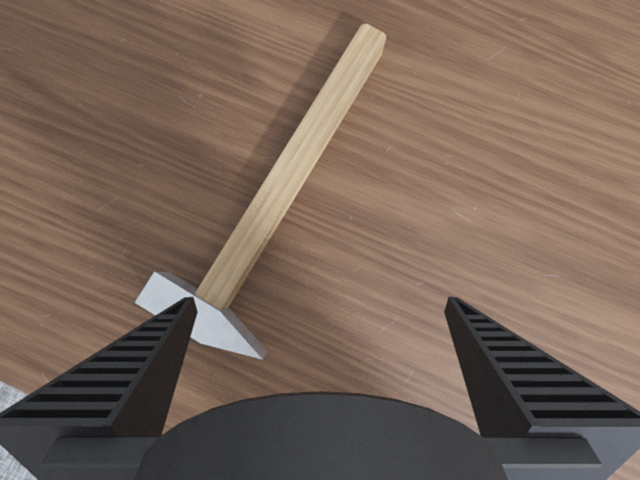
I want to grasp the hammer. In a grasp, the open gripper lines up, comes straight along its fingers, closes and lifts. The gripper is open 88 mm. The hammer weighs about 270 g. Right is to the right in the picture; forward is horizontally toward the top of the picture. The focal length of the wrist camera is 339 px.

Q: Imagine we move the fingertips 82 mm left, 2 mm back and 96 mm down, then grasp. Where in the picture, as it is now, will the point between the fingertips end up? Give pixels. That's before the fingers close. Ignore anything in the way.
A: (190, 295)

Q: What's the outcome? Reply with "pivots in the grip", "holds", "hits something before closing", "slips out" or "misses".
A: holds

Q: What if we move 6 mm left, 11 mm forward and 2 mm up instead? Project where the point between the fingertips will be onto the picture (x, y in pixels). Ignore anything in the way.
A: (302, 272)

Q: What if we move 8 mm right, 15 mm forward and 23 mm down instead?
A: (339, 263)

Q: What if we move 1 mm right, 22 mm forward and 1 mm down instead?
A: (323, 241)

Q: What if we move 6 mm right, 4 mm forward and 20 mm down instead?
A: (336, 291)

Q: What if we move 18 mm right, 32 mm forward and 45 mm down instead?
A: (356, 230)

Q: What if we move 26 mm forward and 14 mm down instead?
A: (320, 236)

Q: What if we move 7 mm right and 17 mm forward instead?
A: (339, 257)

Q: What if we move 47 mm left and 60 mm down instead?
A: (231, 294)
